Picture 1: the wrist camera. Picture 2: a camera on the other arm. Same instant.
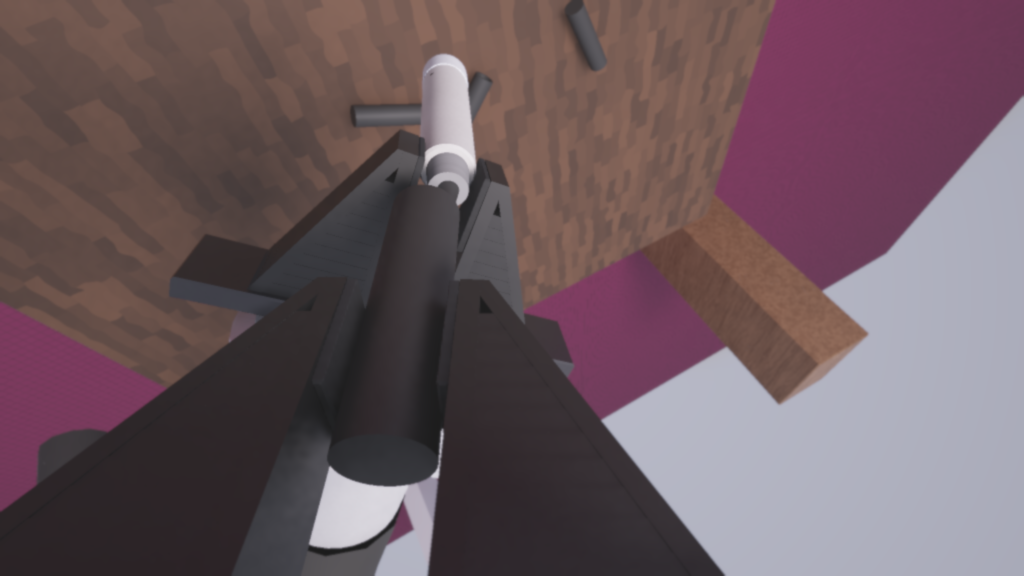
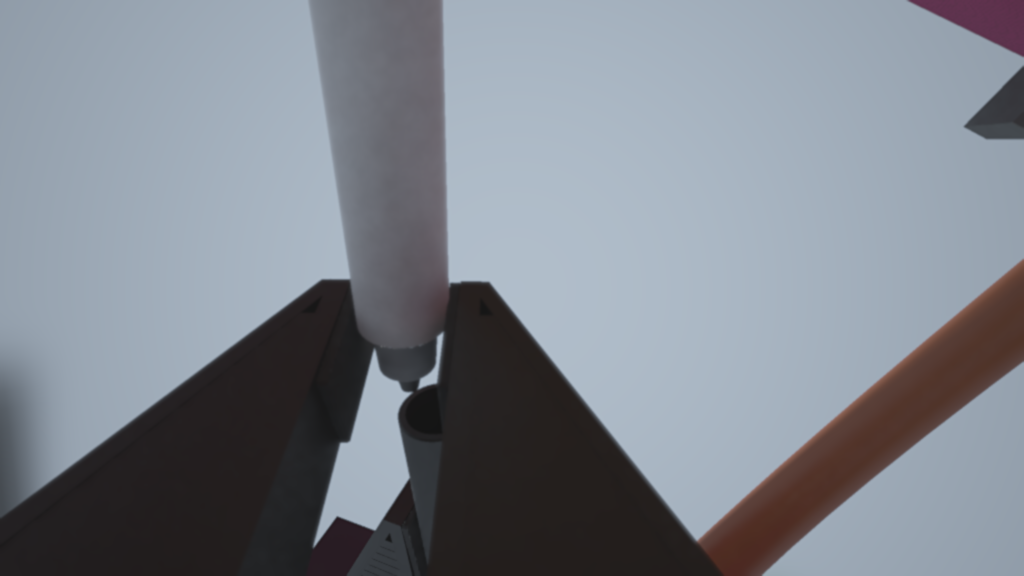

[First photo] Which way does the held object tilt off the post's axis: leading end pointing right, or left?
right
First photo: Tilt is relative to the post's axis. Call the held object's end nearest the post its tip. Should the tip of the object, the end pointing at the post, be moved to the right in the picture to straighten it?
No
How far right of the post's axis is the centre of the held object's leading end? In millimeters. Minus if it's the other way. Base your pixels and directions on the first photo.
-5
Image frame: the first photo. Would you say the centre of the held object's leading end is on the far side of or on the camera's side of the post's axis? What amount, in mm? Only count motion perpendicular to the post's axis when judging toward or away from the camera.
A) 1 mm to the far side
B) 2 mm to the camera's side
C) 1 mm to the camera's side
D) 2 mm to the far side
C
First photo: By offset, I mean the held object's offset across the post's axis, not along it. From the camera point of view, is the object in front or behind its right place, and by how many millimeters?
In front, 1 mm
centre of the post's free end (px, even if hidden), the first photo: [448, 203]
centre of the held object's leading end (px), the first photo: [426, 212]
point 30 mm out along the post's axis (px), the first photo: [451, 297]
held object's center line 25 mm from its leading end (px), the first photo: [412, 293]
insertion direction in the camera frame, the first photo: [-0.11, -0.69, 0.72]
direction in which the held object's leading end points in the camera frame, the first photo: [-0.03, -0.69, 0.72]
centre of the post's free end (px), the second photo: [410, 386]
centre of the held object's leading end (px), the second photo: [438, 409]
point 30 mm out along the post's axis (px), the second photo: [418, 491]
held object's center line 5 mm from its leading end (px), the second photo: [441, 428]
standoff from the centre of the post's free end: 5 mm
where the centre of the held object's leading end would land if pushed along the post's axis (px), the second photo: [437, 390]
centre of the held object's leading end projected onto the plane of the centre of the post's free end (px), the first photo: [426, 200]
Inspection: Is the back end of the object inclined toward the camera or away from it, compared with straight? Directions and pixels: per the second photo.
The back end is inclined 2° toward the camera.
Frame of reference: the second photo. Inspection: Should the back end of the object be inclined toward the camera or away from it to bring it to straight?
The back end should be inclined 2° away from the camera.
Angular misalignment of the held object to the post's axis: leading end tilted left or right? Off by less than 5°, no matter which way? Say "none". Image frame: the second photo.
none
